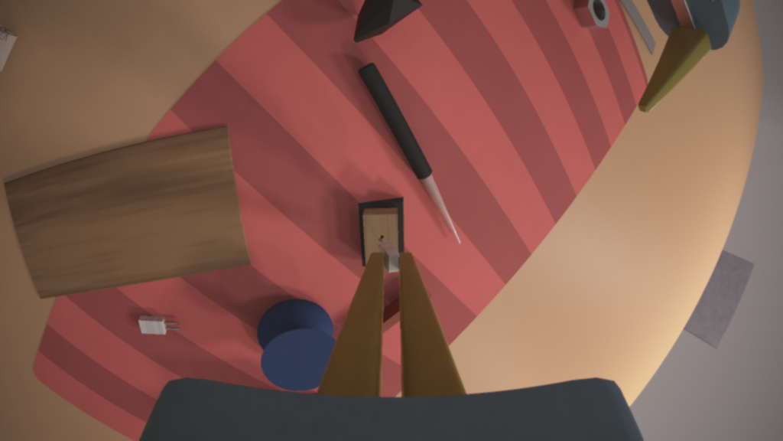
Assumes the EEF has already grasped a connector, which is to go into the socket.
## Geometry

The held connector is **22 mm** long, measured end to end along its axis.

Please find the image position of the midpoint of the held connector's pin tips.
[379, 242]

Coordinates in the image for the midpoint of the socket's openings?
[381, 240]

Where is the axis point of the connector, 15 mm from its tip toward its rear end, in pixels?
[388, 255]

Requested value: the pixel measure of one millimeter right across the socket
2.1

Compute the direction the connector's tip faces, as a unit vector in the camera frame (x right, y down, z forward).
[-0.28, -0.31, 0.91]

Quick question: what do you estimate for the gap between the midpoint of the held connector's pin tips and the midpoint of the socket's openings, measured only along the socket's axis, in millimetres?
2.7

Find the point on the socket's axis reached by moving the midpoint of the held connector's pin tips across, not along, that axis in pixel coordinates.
[381, 242]

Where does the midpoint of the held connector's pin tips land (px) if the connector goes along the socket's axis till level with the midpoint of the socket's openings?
[379, 240]

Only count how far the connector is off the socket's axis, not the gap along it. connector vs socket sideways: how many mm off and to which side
0.9 mm, left

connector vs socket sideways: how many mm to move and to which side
0.9 mm, right

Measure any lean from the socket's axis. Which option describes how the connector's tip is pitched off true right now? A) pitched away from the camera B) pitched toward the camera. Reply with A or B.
A

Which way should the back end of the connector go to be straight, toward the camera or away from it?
Away from the camera, by 2°.

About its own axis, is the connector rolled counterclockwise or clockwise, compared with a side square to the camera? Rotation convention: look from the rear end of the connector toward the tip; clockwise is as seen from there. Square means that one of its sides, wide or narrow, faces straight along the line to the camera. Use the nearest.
Clockwise

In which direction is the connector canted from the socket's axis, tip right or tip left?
Left

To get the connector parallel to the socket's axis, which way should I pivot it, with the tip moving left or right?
Right

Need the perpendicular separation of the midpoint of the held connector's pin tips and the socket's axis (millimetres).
0.9
